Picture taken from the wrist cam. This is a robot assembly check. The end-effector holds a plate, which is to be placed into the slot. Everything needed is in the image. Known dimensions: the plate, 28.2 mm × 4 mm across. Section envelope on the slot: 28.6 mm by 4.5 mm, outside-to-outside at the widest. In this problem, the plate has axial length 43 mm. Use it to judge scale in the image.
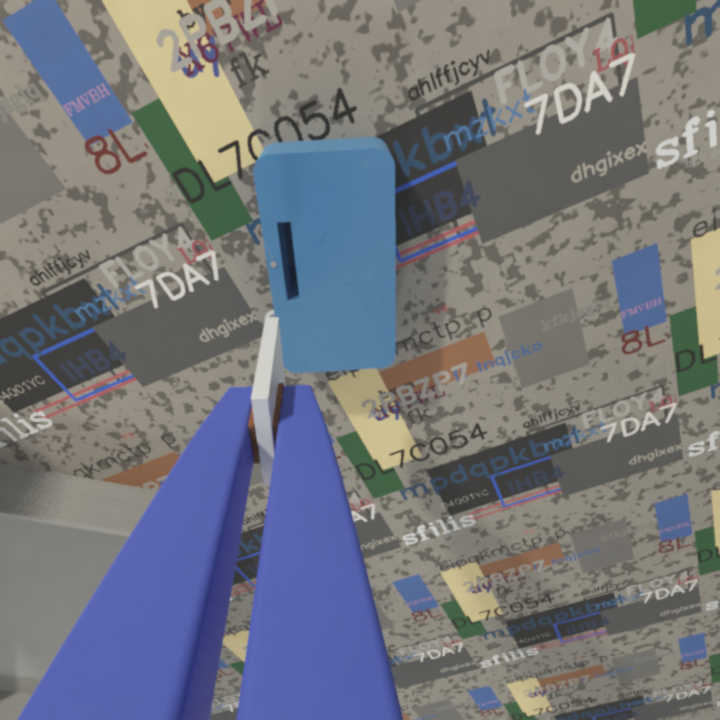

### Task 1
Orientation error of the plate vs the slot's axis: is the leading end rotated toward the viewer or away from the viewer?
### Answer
away
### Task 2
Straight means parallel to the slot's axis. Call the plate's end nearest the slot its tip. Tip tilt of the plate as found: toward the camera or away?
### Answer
As found, the tip is tilted 2° away from the camera.
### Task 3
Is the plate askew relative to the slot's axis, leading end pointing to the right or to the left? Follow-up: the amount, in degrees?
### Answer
1° left
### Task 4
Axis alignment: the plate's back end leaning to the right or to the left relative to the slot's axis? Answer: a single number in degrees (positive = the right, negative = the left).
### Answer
1
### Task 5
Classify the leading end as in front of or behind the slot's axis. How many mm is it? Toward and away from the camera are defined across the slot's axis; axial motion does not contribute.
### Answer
21.6 mm behind
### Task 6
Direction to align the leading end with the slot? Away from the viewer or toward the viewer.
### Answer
toward
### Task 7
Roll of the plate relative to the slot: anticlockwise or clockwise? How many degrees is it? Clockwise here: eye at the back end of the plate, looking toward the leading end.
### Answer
2° clockwise
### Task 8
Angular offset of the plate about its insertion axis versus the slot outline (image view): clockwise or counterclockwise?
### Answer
clockwise
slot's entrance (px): [288, 263]
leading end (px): [276, 356]
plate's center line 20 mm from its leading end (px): [271, 391]
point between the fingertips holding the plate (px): [272, 401]
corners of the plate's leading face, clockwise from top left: [265, 317], [278, 317], [285, 391], [274, 392]
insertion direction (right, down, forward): [-0.04, -0.54, 0.84]
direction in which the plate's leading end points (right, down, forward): [-0.07, -0.51, 0.85]
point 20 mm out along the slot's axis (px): [284, 288]
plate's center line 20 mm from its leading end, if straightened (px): [270, 393]
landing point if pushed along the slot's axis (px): [282, 318]
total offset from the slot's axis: 21.7 mm
